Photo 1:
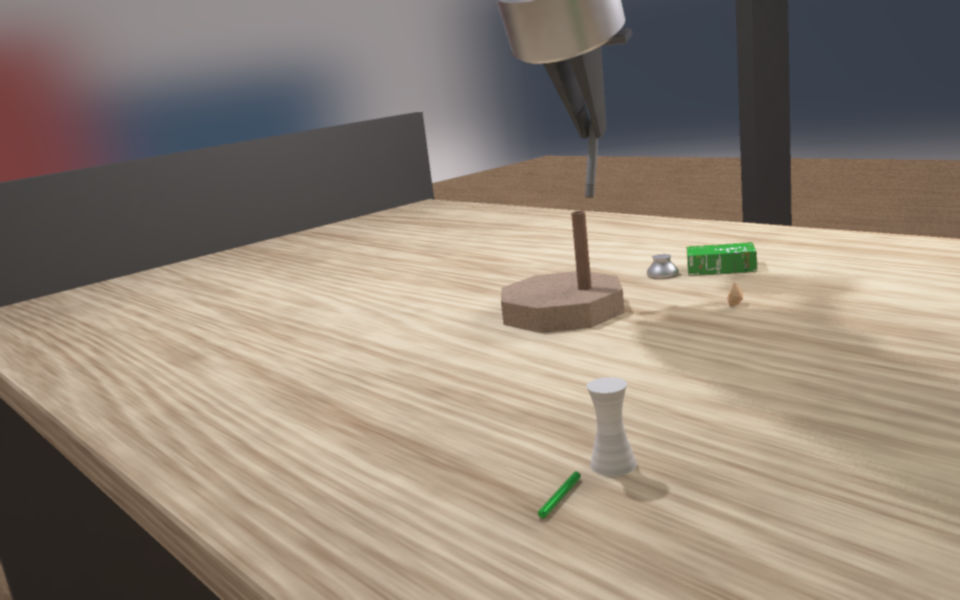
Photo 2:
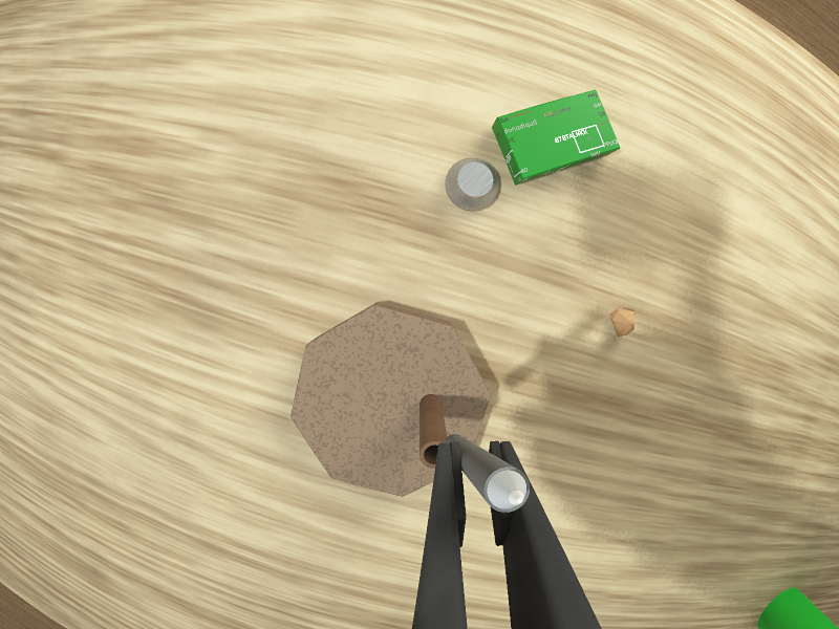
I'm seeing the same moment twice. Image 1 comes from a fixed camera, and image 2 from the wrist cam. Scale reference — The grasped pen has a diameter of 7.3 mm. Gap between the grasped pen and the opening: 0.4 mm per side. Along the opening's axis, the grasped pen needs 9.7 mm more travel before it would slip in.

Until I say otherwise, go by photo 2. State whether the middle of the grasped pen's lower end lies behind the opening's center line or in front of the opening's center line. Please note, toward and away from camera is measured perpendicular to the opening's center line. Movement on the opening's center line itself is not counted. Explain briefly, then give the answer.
Photo 2: leading end at (454, 443), opening at (434, 455)
Photo 1: leading end at (589, 197), opening at (578, 212)
Let g be the gap along the axis, d the offset away from photo 2's camera, and s the offset to the right in photo 2
s ≈ 7.6 mm
In photo 2 it looks -3.4 mm out along the axis: 0.41 g + 0.91 d - 0.05 s = -3.4
In photo 1 it looks 10.4 mm out along the axis: 0.98 g - 0.18 d - 0.06 s = 10.4
Solving: g = 9.7 mm, d = -7.7 mm
Final answer: in front
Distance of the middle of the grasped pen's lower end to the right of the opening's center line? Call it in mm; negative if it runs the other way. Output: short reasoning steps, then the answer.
Leading end at (454, 443), opening at (434, 455)
Gap along the axis ≈ 9.7 mm
Pushed straight in, it lands at (452, 433)
Its miss has a component of 20.5 px to the right
Scale that way ≈ 2.69 px/mm
Offset = 20.5 / 2.69 = 7.6 mm
Final answer: 7.6
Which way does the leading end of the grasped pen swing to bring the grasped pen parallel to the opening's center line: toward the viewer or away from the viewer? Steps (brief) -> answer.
Leading end at (454, 443)
50 mm back along its center line: (473, 460)
If it were straight, that would be at (468, 519)
The difference has a component of 53.3 px toward the viewer
At about 3.48 px/mm, that's 53.3 / 3.48 = 15.3 mm
Its back end leans asin(15.3 / 50) = 18° that way, so its leading end points away from the viewer
Final answer: toward
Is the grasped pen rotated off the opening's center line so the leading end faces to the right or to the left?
left
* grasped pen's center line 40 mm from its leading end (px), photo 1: (592, 146)
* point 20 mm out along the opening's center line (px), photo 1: (575, 186)
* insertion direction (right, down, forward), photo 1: [0.12, 0.95, 0.28]
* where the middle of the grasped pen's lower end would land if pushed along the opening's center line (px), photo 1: (590, 209)
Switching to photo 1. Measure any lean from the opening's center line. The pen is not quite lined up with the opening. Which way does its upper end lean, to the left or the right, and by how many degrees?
To the right, 9°
